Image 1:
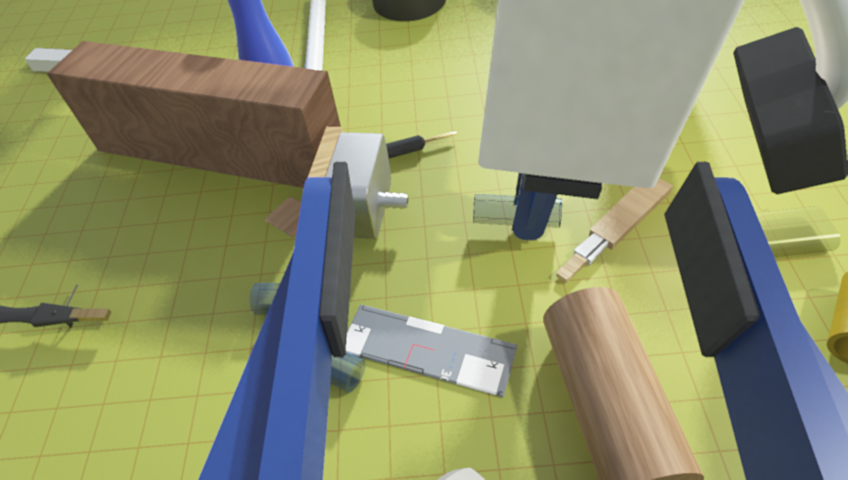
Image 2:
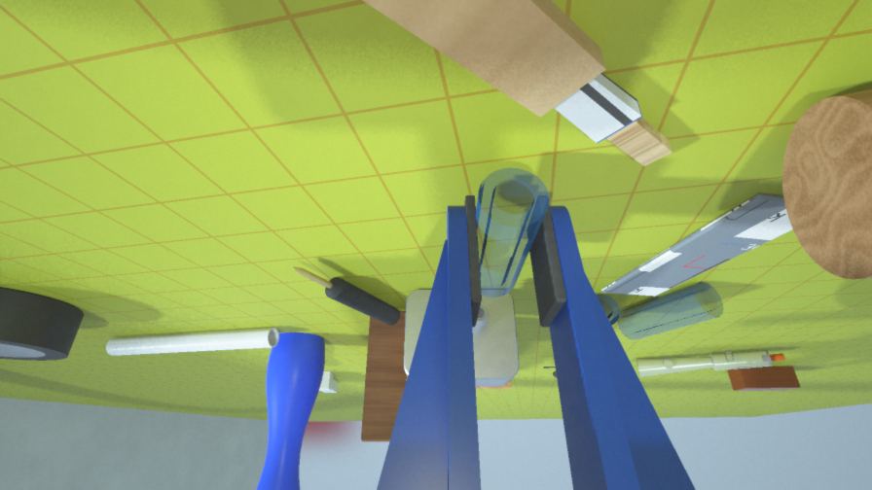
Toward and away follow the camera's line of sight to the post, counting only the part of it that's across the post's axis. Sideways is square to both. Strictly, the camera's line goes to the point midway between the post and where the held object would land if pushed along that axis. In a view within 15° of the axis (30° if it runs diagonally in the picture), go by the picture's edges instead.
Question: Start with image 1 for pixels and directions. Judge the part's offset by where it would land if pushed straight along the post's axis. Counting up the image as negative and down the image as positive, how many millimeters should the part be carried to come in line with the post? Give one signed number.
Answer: -1.6 mm

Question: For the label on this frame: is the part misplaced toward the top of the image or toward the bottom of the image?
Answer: Bottom

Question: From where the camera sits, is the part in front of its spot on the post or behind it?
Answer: behind

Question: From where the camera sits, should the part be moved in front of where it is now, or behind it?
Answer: in front

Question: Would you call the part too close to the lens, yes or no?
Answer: No
